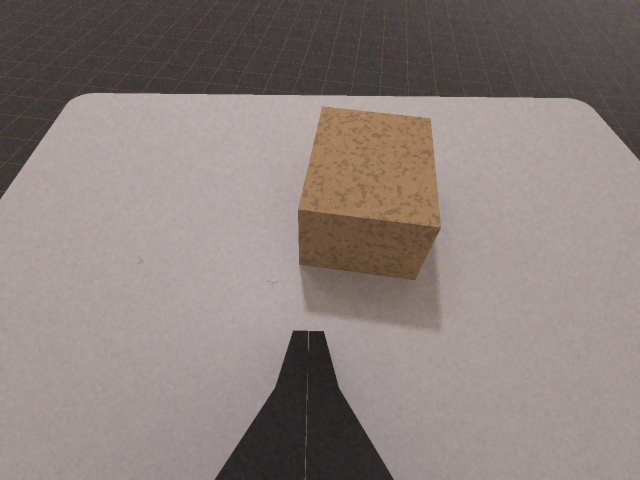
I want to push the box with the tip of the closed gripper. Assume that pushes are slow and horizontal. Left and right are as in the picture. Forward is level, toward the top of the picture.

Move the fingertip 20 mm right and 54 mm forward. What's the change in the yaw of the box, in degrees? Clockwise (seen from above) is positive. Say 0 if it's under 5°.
0
